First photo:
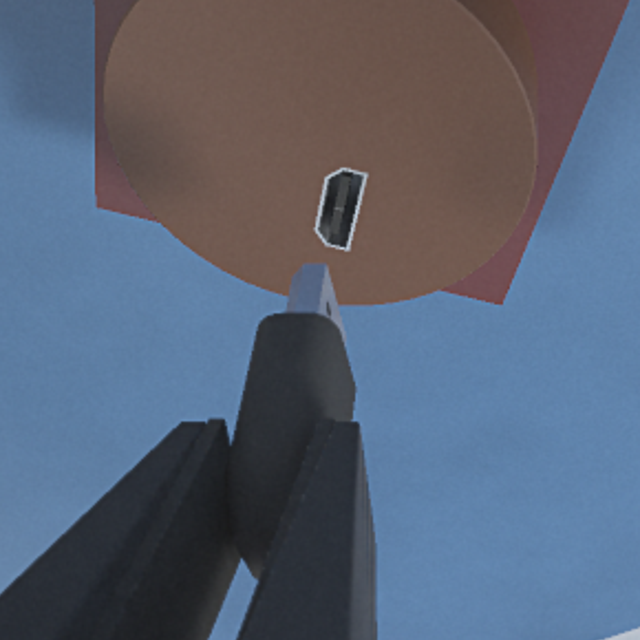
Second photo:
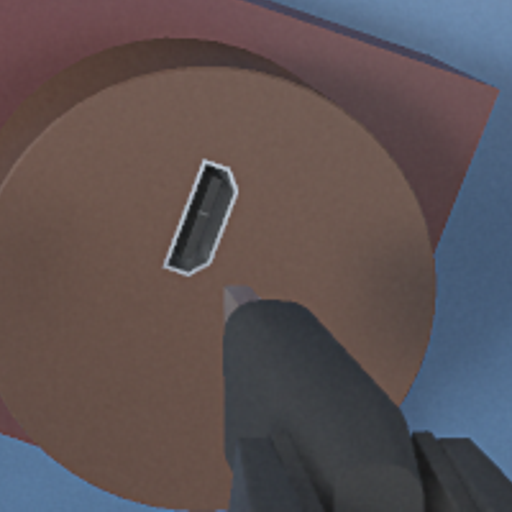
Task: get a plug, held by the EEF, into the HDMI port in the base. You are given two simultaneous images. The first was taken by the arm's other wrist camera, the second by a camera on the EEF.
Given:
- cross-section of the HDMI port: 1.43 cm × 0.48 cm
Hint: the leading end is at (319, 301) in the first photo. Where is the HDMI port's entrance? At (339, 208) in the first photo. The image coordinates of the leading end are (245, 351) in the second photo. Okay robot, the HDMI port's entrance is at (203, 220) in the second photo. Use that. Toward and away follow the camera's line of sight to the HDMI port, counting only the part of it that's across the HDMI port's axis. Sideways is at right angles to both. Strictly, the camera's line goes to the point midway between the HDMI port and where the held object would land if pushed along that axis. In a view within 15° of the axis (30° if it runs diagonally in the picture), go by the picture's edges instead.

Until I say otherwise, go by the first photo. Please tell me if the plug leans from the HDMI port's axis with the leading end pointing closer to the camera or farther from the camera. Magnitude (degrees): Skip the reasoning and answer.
5 degrees closer
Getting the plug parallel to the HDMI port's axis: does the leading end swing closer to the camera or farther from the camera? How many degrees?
5 degrees farther
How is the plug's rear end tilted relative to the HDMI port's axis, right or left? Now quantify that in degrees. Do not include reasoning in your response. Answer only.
3 degrees right
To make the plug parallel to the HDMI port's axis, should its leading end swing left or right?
Right
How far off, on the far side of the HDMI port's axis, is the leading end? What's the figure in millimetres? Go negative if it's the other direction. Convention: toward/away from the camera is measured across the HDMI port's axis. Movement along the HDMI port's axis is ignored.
-4.9
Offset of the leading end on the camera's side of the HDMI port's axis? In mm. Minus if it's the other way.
4.9
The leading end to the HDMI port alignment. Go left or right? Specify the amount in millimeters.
0.4 mm left
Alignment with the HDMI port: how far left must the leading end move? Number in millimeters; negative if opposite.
0.4
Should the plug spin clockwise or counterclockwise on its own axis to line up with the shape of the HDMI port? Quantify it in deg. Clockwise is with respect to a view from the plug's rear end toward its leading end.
19 degrees clockwise
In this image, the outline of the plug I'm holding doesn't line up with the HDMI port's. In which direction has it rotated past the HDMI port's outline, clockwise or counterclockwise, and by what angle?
Counterclockwise, 19°.
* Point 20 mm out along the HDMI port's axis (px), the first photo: (315, 300)
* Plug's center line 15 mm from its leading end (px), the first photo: (302, 398)
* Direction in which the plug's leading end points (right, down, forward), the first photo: [-0.03, -0.77, 0.64]
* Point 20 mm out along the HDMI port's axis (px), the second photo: (251, 289)
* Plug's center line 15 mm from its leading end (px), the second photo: (290, 418)
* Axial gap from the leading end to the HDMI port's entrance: 25.0 mm
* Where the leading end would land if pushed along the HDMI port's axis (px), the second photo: (186, 254)
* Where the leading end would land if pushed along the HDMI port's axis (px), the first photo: (348, 184)
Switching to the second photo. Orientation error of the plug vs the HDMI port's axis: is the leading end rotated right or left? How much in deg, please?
1 degree right
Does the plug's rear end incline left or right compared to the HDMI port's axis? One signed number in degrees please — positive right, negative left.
-1
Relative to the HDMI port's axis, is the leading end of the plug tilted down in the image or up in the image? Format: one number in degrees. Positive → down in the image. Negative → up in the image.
6
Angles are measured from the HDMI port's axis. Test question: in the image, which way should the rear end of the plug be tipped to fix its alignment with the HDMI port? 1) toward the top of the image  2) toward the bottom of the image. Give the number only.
2
